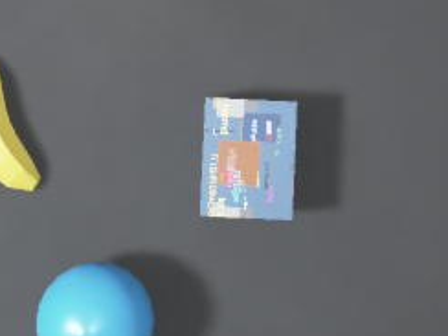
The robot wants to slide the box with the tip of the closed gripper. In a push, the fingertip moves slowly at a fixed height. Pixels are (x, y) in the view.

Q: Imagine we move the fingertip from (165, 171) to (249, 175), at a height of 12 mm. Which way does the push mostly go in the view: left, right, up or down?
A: right

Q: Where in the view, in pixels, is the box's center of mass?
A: (247, 156)

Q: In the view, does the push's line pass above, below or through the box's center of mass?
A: Below it

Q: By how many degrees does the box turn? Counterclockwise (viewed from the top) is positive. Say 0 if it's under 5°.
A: 25
